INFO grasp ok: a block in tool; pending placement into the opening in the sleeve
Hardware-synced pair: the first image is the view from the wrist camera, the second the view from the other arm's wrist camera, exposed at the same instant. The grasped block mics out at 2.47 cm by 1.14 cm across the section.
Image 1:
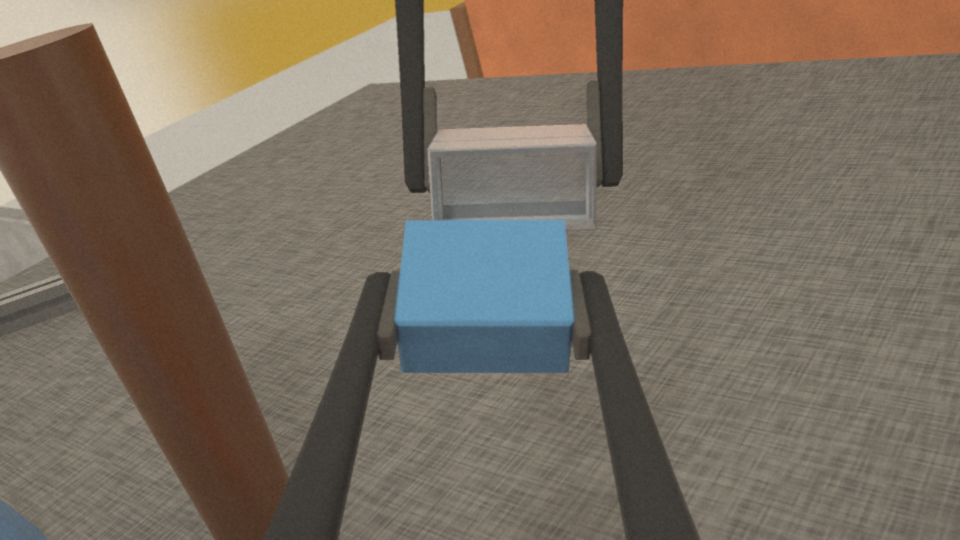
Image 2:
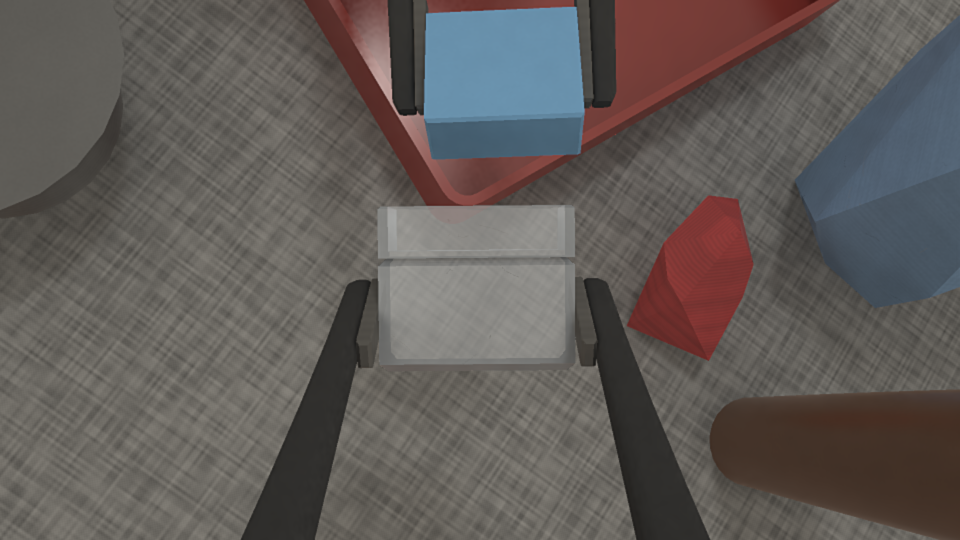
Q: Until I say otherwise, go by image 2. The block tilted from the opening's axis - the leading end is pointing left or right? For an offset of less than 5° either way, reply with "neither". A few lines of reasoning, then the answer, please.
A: Leading end at [504, 139]
20 mm back along its center line: [502, 40]
If it were straight, that would be at [504, 12]
The difference has a component of 1.2 px left
At about 6.1 px/mm, that's 1.2 / 6.1 = 0.2 mm
Its rear end leans asin(0.2 / 20) = 1° that way, so its leading end points right
Final answer: neither
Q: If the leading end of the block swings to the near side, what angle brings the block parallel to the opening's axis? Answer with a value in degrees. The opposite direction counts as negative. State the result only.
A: -27
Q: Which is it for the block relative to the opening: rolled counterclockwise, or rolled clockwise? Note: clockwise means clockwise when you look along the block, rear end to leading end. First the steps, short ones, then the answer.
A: Across its leading end, its midline runs from [431, 142] to [579, 136]
Matched to the opening, that would run from [430, 140] to [579, 138]
So it's rolled about 2° clockwise
Final answer: clockwise
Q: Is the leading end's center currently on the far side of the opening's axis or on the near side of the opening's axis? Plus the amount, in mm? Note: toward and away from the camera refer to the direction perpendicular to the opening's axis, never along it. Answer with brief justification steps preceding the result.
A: Image 2: leading end at [504, 139], opening at [476, 207]
Image 1: leading end at [485, 244], opening at [512, 190]
Let g be the gap along the axis, d the offset away from image 2's camera, and s the offset to the right in image 2
s ≈ 4.5 mm
In image 2 it looks 10.8 mm out along the axis: 1.0 g - 0.04 d = 10.8
In image 1 it looks 8.7 mm out along the axis: 0.22 g + 0.98 d + 0.03 s = 8.7
Solving: g = 11.1 mm, d = 6.3 mm
Final answer: far side, 6.3 mm
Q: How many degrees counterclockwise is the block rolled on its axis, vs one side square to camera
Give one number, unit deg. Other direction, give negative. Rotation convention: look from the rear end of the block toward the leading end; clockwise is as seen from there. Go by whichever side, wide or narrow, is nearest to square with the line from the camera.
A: -1
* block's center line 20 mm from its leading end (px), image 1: [484, 340]
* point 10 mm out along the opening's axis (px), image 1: [512, 204]
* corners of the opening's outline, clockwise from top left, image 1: [435, 156], [588, 151], [588, 223], [439, 228]
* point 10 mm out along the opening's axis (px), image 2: [475, 141]
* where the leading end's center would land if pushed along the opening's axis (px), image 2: [505, 208]
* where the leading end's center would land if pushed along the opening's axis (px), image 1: [487, 226]
